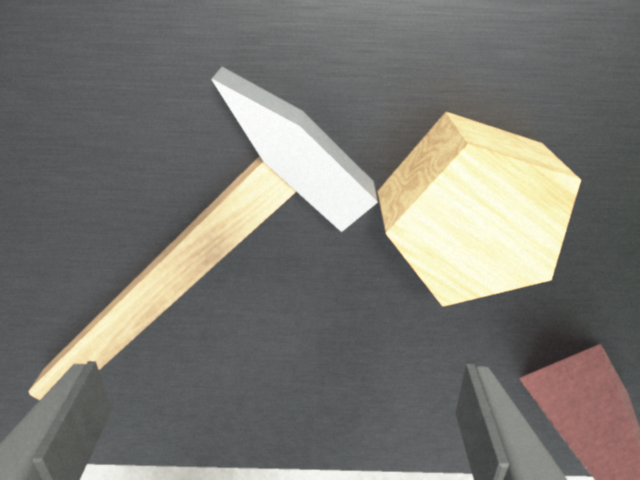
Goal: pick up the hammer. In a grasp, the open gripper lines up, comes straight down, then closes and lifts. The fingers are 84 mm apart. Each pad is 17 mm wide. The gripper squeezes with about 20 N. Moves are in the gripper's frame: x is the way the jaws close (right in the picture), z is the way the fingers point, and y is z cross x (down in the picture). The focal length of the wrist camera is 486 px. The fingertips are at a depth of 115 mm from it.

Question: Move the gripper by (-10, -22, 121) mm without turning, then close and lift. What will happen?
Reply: It's held firmly, and lifts cleanly.
